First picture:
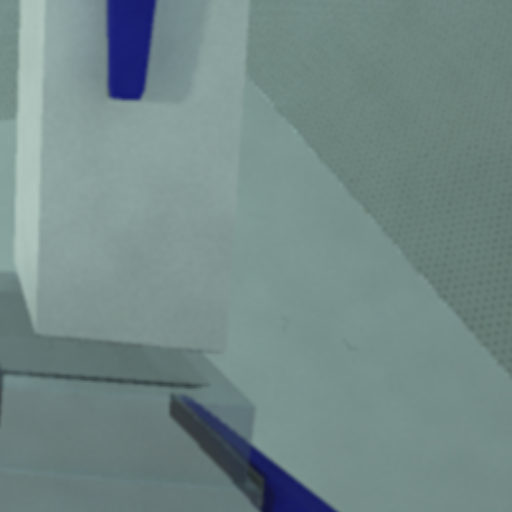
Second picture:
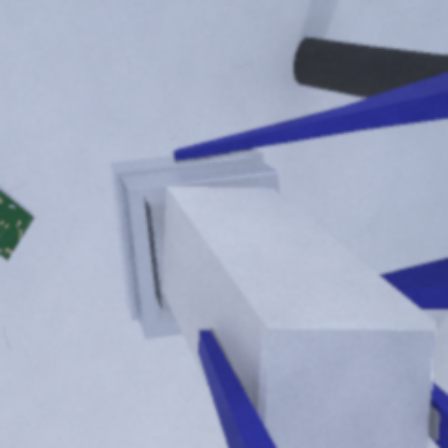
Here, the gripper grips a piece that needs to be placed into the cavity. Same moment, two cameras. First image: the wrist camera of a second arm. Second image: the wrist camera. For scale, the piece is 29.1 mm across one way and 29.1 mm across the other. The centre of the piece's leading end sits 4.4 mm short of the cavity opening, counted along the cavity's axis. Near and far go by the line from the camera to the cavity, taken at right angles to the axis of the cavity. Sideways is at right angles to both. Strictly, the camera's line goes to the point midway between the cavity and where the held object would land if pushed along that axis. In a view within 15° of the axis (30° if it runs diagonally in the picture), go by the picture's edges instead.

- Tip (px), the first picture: (104, 304)
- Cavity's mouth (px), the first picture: (64, 322)
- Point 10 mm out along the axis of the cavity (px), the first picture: (68, 272)
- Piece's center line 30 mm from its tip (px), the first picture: (110, 149)
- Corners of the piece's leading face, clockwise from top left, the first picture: (18, 267), (157, 277), (217, 353), (40, 336)
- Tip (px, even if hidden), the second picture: (216, 237)
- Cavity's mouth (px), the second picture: (211, 256)
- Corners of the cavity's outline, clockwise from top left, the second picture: (151, 209), (259, 195), (271, 302), (164, 316)
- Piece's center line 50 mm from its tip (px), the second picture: (303, 351)
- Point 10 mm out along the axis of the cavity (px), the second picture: (223, 271)
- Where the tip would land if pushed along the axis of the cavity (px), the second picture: (211, 232)
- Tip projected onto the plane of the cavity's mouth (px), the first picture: (102, 326)
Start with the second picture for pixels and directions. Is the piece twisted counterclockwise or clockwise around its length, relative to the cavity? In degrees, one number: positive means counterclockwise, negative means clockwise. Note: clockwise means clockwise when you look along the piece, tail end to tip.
-8
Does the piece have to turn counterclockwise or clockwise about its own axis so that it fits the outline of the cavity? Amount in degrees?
Counterclockwise, 8°
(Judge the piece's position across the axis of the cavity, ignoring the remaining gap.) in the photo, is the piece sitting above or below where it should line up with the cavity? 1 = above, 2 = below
1
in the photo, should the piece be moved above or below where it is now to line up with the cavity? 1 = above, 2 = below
2
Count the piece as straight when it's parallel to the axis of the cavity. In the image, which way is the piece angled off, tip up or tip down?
Tip up
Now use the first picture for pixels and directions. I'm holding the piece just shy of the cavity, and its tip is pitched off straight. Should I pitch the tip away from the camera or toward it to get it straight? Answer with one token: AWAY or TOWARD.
TOWARD
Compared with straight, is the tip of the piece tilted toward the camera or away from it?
The tip is tilted 2° away from the camera.
